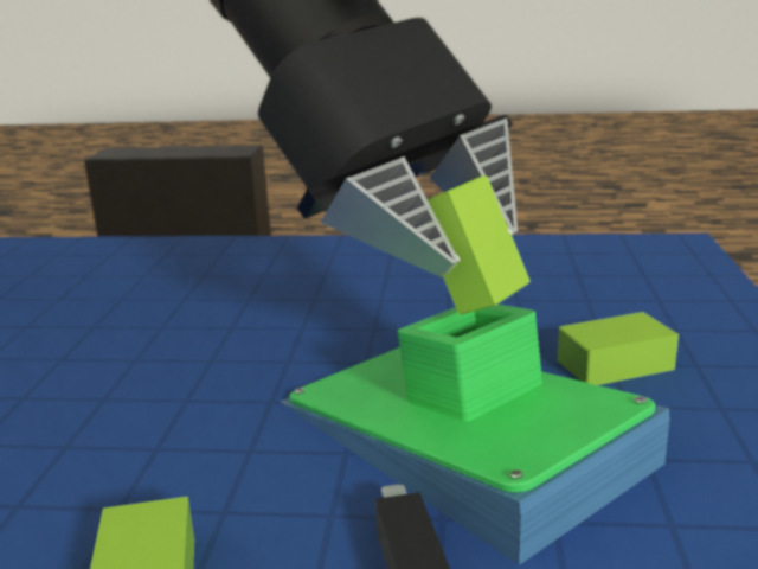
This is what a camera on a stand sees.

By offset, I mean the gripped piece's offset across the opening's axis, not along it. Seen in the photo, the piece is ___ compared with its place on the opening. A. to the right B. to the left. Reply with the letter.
A
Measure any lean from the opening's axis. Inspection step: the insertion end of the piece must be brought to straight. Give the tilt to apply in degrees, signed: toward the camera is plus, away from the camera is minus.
-8°
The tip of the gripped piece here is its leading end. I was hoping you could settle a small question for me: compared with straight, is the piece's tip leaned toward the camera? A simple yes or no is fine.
Yes
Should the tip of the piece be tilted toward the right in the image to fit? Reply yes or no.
no
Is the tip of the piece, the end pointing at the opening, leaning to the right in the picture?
Yes
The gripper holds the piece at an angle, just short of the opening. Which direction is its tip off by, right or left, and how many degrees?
Right, 16 degrees
